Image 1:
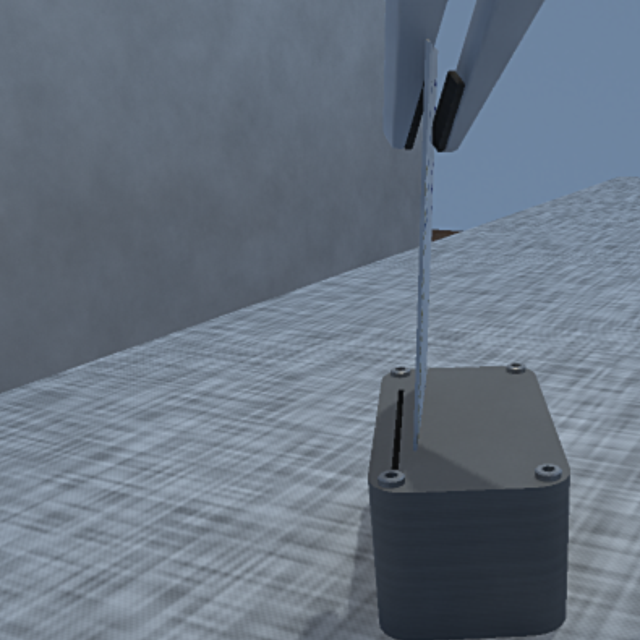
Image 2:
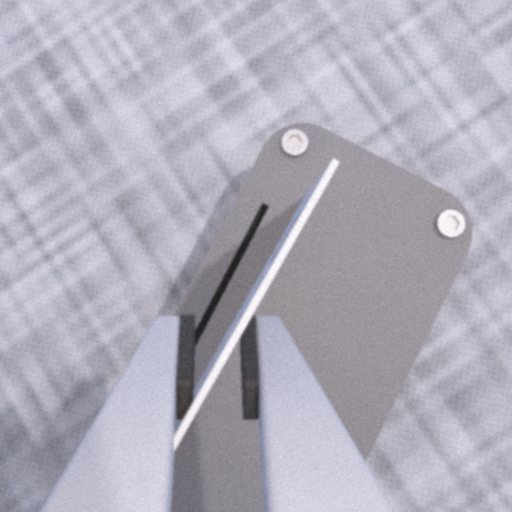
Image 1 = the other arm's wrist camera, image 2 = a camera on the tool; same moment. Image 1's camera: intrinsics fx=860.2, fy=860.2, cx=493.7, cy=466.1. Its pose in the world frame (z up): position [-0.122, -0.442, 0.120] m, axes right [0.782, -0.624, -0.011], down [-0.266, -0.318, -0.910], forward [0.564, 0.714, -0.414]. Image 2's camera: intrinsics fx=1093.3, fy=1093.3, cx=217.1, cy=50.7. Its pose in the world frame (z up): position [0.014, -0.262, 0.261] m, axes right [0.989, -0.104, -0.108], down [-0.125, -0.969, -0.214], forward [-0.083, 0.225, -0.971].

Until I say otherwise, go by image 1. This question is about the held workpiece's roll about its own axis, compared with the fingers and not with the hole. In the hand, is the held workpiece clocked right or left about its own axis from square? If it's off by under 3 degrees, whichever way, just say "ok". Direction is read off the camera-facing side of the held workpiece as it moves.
left

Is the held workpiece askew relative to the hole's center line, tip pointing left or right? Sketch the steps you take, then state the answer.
Tip at (420, 410)
50 mm back along its center line: (427, 213)
If it were straight, that would be at (410, 213)
The difference has a component of 16.2 px right
At about 4.22 px/mm, that's 16.2 / 4.22 = 3.8 mm
Its back end leans asin(3.8 / 50) = 4° that way, so its tip points left
Answer: left

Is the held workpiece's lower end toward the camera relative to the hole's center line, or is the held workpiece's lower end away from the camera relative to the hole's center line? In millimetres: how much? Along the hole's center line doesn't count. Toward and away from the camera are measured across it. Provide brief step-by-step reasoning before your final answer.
Tip at (420, 410), hole at (398, 425)
Gap along the axis ≈ 1.6 mm
Pushed straight in, it lands at (420, 416)
Its miss has a component of 7.6 px away from the camera
Scale that way ≈ 1.4 px/mm
Offset = 7.6 / 1.4 = 5.4 mm
Answer: away, 5.4 mm

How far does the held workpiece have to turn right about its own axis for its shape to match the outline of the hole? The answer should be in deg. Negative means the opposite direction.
2

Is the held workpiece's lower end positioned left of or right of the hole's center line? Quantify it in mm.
right, 5.9 mm
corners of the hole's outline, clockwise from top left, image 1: (398, 390), (403, 390), (398, 468), (391, 468)
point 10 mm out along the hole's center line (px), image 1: (396, 388)
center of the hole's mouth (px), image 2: (201, 326)
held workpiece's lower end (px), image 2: (239, 315)
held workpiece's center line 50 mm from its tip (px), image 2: (232, 333)
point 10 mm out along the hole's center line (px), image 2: (195, 328)
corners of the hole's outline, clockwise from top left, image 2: (260, 205), (267, 209), (140, 452), (133, 447)
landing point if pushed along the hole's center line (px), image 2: (240, 315)

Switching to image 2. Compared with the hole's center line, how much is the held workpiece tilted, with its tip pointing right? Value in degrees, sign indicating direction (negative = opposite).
-4

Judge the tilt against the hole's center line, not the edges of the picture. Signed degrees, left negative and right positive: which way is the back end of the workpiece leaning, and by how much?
+4°

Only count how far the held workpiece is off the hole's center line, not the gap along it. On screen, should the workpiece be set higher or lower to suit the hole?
lower

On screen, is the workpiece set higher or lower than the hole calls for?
higher
